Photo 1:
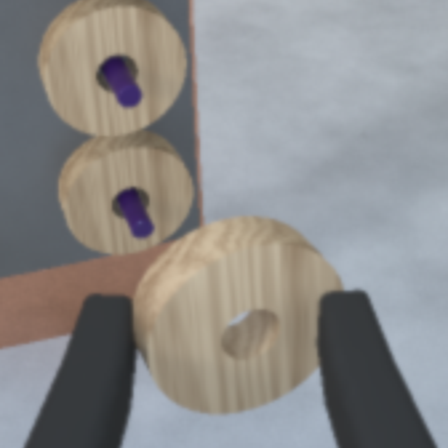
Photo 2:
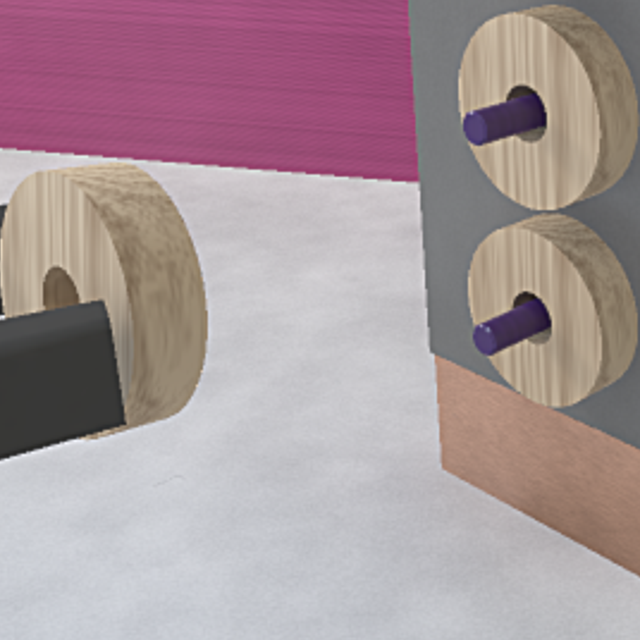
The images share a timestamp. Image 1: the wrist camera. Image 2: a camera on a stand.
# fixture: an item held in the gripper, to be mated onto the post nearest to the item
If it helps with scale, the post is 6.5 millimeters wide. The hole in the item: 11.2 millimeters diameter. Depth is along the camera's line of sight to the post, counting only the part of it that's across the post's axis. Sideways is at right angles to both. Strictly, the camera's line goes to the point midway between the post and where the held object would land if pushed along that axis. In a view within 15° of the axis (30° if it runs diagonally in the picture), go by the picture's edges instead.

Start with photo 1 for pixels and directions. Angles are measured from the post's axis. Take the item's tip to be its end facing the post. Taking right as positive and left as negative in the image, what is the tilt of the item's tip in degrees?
-3°
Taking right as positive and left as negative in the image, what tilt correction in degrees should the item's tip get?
3°
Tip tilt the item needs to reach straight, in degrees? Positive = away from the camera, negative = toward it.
-7°
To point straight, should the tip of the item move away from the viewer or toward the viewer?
toward
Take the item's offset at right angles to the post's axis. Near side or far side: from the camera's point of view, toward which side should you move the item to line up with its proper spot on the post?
Near side
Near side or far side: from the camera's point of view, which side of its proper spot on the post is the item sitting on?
Far side
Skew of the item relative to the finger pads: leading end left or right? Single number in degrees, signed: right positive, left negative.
-21
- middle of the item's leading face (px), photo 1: (228, 302)
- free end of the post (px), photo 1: (130, 97)
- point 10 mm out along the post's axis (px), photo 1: (141, 117)
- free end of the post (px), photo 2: (473, 129)
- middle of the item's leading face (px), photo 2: (136, 291)
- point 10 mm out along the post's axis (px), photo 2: (430, 142)
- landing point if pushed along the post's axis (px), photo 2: (475, 178)
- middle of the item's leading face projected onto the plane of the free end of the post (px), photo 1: (133, 129)
